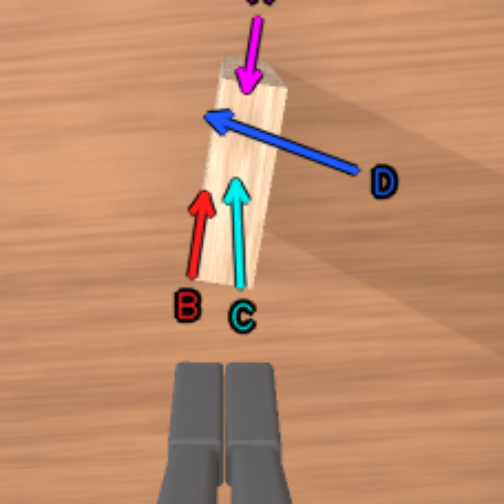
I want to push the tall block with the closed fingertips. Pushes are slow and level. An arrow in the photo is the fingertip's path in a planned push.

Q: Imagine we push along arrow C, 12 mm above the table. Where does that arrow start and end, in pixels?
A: From (240, 285) to (235, 182)

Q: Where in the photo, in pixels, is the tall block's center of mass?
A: (235, 153)

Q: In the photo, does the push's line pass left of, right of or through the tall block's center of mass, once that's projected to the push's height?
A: Through it

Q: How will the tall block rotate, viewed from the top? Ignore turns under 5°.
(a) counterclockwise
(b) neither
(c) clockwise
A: b
